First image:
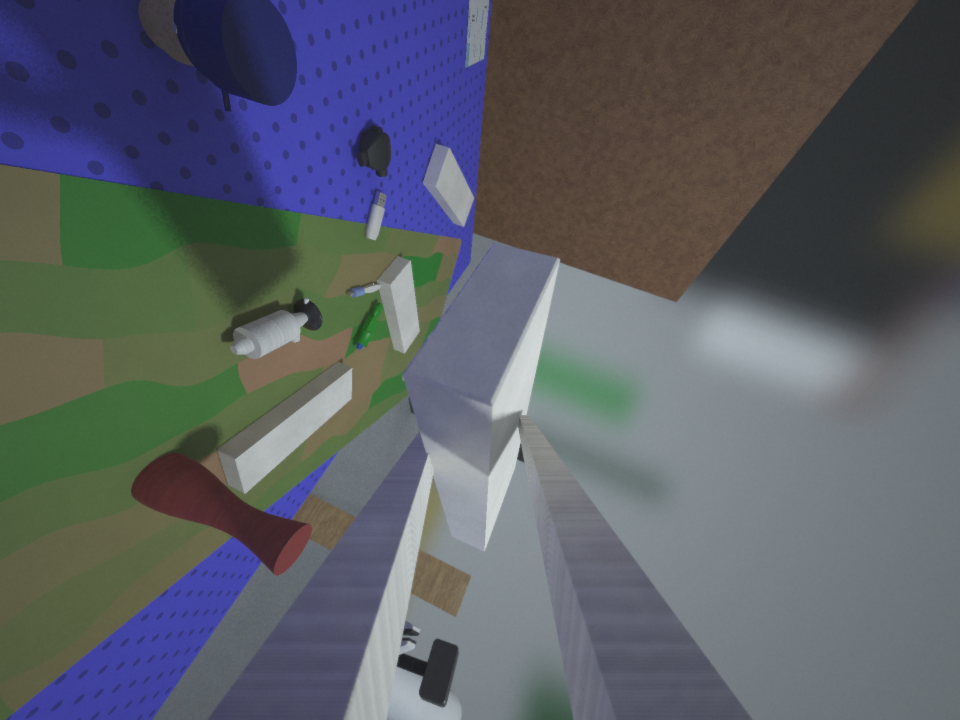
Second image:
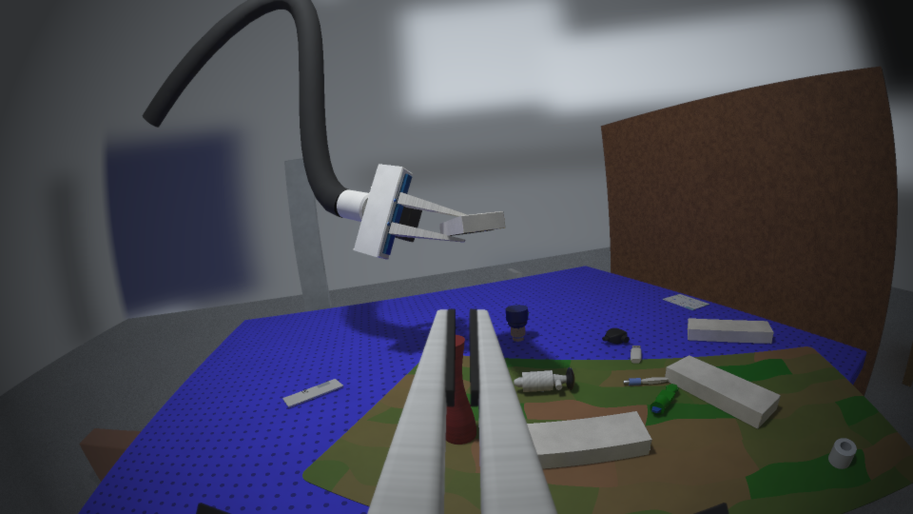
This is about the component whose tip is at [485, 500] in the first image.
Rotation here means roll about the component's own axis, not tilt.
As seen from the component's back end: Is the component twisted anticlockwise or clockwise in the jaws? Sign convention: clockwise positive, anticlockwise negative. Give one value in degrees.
23
